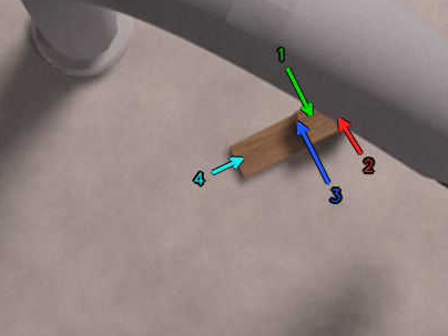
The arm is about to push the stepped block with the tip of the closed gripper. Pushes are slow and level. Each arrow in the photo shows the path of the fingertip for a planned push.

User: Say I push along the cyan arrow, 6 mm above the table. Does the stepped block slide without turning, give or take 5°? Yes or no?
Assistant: Yes
